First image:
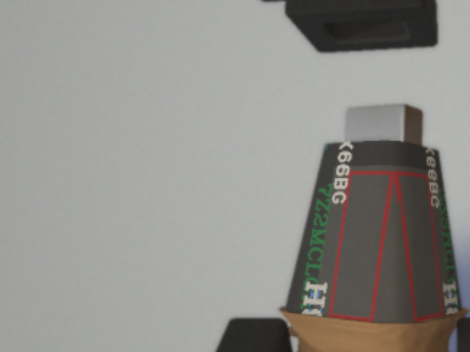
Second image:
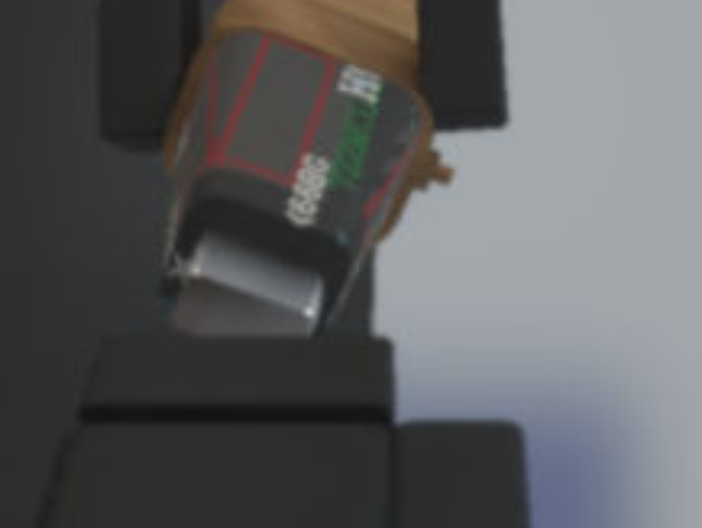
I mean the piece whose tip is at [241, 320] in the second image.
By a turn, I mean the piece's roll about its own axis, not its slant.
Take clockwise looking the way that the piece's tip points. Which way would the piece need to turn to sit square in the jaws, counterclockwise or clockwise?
Clockwise

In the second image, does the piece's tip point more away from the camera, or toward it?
Toward

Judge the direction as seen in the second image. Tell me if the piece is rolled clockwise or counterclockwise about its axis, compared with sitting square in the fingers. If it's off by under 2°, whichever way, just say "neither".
Clockwise
